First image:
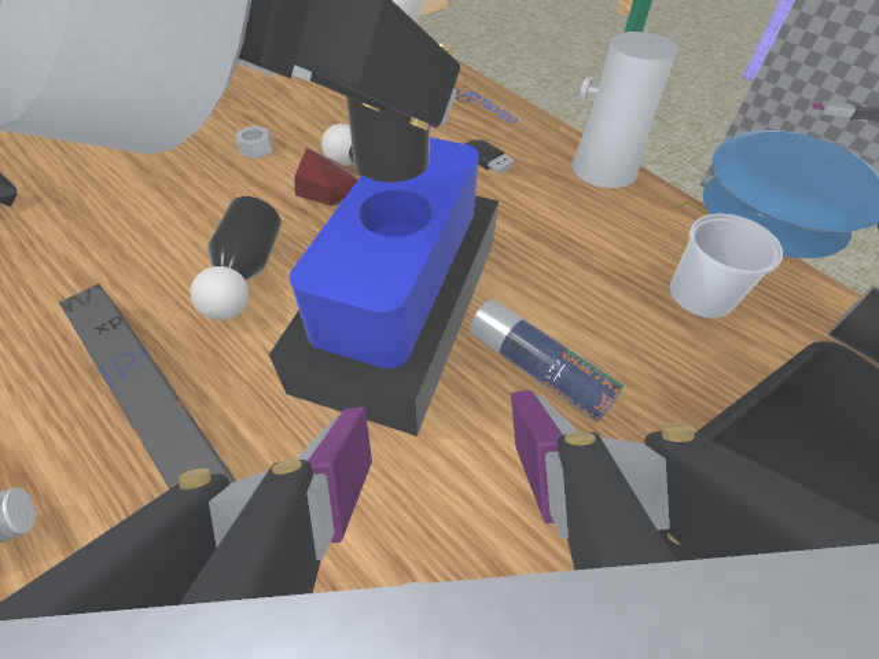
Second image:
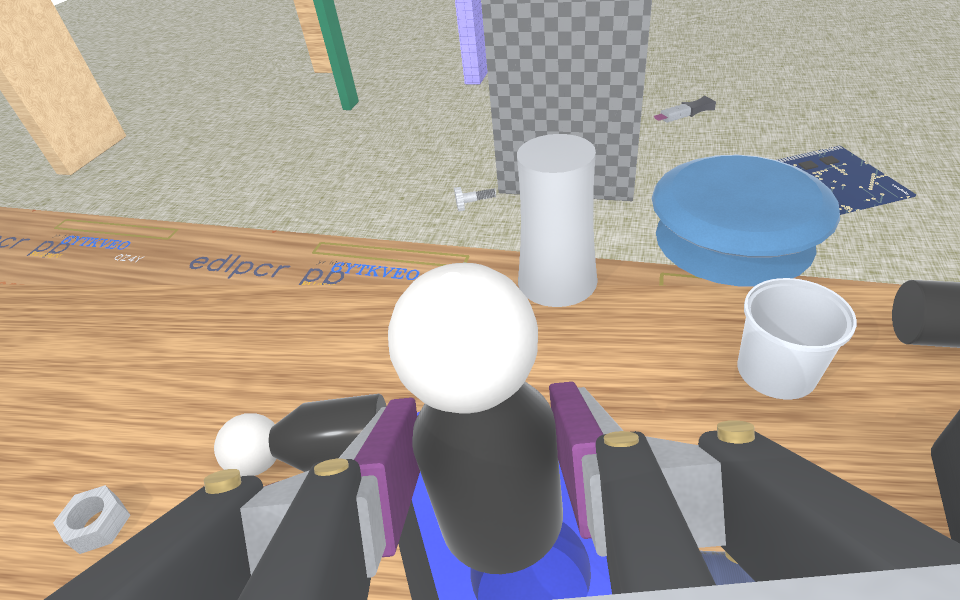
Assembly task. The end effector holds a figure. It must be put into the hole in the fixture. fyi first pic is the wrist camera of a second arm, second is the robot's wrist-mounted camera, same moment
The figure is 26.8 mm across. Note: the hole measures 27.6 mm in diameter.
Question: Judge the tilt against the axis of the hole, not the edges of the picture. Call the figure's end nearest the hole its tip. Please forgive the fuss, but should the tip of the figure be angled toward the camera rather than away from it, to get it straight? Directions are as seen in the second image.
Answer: No
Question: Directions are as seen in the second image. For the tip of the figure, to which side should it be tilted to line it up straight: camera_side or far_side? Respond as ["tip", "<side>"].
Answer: ["tip", "far_side"]
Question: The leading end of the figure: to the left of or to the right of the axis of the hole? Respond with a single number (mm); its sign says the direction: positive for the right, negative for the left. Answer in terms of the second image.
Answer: -5
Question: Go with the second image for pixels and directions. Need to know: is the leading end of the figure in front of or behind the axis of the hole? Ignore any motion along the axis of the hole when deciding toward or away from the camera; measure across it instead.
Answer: behind
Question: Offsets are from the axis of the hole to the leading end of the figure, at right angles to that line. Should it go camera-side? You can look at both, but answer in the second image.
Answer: Yes.
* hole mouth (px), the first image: [395, 212]
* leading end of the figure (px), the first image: [391, 162]
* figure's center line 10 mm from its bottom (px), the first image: [390, 136]
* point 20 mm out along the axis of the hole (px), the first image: [392, 165]
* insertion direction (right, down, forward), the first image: [-0.01, 0.62, 0.78]
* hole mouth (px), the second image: [529, 568]
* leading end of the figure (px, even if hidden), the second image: [501, 513]
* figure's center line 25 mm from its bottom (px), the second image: [486, 443]
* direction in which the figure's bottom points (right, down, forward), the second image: [0.14, 0.77, 0.62]
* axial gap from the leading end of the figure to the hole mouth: 16 mm
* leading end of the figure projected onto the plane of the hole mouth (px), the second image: [506, 546]
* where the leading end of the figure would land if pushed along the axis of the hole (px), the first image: [394, 199]
